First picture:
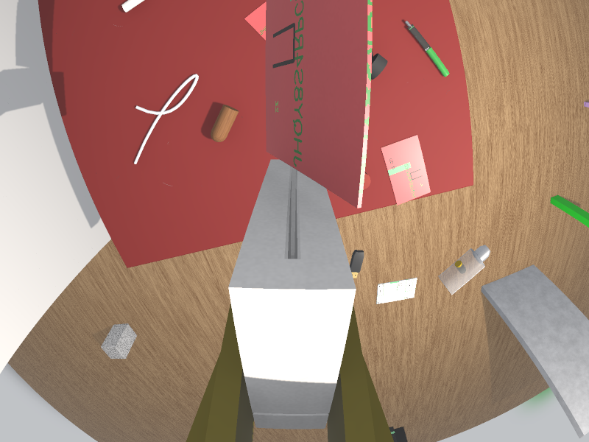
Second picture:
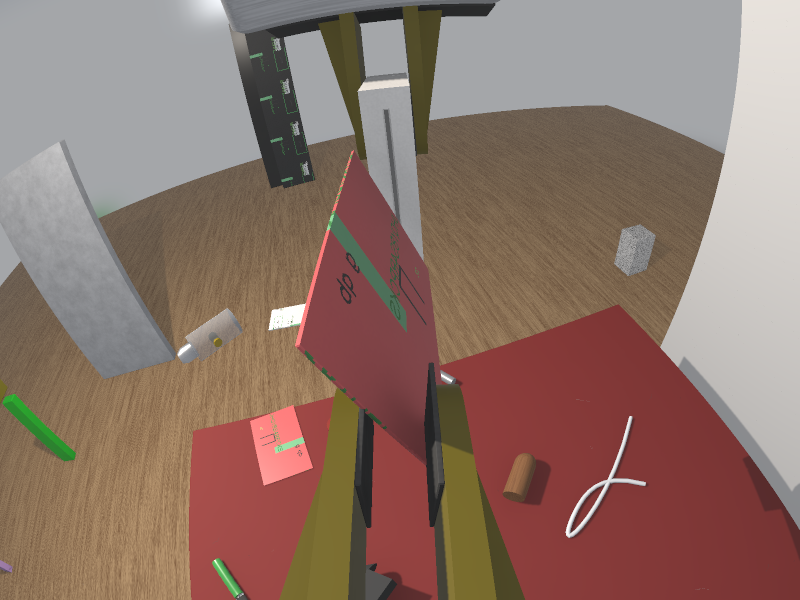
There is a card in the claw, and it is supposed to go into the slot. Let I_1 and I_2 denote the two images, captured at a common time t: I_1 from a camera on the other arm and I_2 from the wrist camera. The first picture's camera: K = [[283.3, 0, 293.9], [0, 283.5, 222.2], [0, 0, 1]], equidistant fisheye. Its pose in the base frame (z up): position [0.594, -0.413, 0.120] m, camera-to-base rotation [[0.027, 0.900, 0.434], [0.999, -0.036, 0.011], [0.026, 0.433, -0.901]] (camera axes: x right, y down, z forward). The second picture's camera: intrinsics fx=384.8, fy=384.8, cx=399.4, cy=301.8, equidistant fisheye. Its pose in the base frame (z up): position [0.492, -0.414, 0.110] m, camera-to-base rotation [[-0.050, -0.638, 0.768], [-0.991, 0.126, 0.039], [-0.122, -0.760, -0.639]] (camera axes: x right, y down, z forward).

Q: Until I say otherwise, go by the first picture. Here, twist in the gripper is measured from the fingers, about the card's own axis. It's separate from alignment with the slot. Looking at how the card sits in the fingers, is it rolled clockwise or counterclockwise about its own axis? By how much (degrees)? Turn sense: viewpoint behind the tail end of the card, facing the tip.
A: Counterclockwise, 28°

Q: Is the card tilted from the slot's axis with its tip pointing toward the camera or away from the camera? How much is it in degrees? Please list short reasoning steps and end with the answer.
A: If it were straight, the card would be seen about 75° from end-on
It's seen about 75° from end-on
Its tail end leans 75 - 75 = 0°
Answer: 0°

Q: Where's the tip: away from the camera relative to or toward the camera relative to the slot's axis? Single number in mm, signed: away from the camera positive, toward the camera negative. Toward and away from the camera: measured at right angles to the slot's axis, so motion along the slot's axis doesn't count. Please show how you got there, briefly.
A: The first picture: tip at (299, 170), slot at (293, 193)
The second picture: tip at (393, 214), slot at (394, 186)
Let g be the gap along the axis, d the offset away from the first picture's camera, and s the offset to the right in the first picture
s ≈ 1.3 mm
In the first picture it looks 5.9 mm out along the axis: 0.94 g + 0.34 d = 5.9
In the second picture it looks 9.8 mm out along the axis: 0.38 g + 0.92 d + 0.09 s = 9.8
Solving: g = 2.9 mm, d = 9.3 mm
Answer: 9.3

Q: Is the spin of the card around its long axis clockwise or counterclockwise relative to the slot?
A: Counterclockwise
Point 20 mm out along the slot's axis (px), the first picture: (294, 106)
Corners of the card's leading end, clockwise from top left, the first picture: (267, 152), (270, 152), (356, 205), (352, 206)
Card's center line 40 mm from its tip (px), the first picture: (301, 16)
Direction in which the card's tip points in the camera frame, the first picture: [-0.01, 0.90, 0.44]
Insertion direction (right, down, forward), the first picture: [-0.01, 0.90, 0.44]
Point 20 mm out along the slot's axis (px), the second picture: (394, 212)
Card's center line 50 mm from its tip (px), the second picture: (393, 306)
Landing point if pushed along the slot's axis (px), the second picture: (393, 210)
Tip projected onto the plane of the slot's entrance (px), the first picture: (299, 181)
